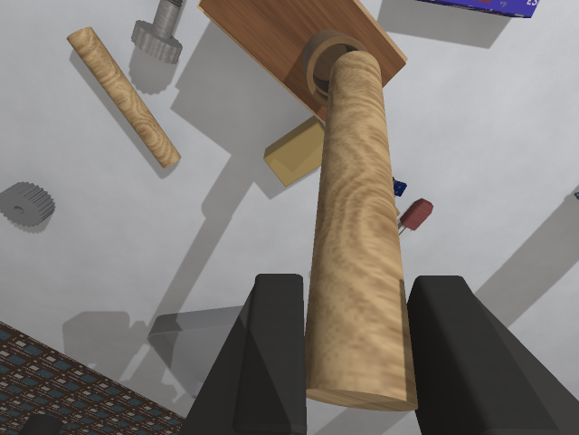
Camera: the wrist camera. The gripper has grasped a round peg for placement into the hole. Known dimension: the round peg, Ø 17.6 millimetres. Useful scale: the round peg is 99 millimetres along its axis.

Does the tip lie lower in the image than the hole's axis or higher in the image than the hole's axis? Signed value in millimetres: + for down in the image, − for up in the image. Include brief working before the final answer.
Tip at (354, 76), hole at (339, 75)
Gap along the axis ≈ 3.0 mm
Pushed straight in, it lands at (353, 75)
Its miss has a component of 0.2 px down in the image
Scale that way ≈ 3.03 px/mm
Offset = 0.2 / 3.03 = 0.1 mm
Final answer: 0.1

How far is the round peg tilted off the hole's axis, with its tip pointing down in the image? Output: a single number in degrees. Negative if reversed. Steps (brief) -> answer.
Tip at (354, 76)
50 mm back along its center line: (355, 175)
If it were straight, that would be at (392, 117)
The difference has a component of 63.2 px down in the image
At about 4.12 px/mm, that's 63.2 / 4.12 = 15.3 mm
Its back end leans asin(15.3 / 50) = 18° that way, so its tip points up in the image
Final answer: -18

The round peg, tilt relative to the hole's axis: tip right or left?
right
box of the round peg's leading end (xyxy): [330, 50, 380, 99]
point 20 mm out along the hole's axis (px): (346, 86)
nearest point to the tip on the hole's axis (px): (340, 76)
